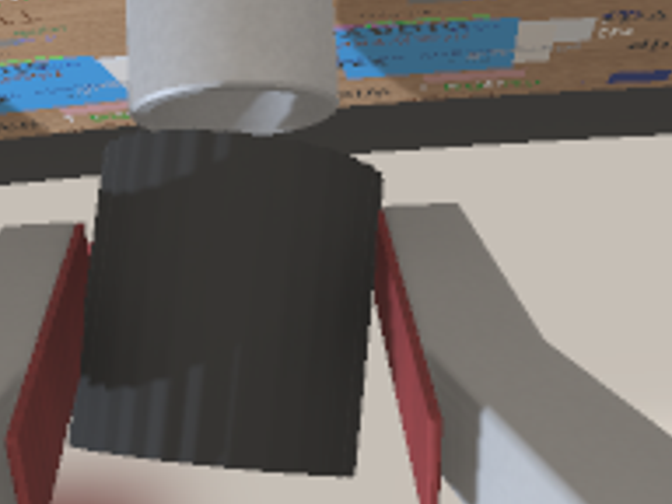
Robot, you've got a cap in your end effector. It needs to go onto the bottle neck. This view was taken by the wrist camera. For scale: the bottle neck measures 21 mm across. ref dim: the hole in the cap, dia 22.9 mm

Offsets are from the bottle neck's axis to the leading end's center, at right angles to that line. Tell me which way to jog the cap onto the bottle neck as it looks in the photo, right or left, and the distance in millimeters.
Left, 0.8 millimeters
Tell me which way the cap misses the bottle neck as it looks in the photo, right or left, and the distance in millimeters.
Right, 0.8 millimeters
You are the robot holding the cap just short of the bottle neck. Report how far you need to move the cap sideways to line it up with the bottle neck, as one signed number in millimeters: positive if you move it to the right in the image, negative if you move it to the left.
-0.8 mm
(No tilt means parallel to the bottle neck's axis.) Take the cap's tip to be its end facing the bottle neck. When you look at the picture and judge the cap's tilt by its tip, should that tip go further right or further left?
The tip should go further left.
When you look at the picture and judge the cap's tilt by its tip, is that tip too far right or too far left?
The tip is too far right.
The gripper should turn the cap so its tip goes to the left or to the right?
So the tip goes to the left.
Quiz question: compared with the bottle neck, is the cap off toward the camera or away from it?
Toward it
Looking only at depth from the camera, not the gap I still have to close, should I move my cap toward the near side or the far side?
Toward the far side.
